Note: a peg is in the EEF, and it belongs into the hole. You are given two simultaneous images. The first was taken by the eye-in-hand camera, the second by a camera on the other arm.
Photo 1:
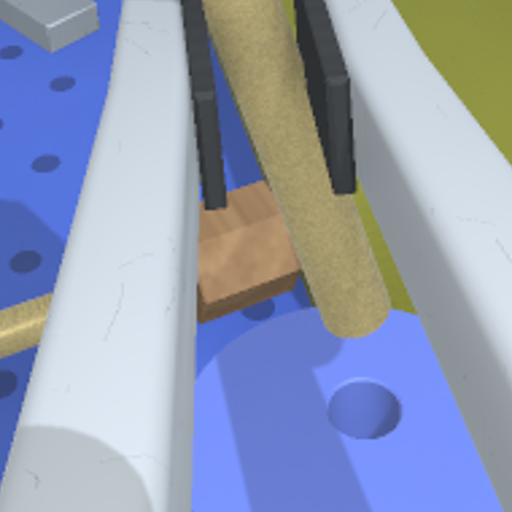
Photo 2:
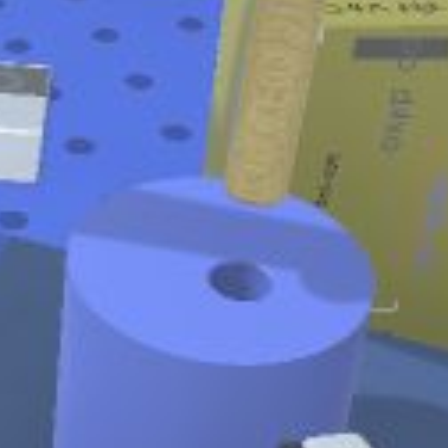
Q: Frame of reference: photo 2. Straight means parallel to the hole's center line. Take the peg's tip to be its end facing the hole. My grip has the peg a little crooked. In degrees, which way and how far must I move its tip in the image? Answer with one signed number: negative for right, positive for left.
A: -2°
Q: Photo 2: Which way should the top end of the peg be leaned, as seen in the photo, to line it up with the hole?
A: Left
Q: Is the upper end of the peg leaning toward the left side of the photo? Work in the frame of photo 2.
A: No
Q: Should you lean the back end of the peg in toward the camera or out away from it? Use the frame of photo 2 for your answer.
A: toward
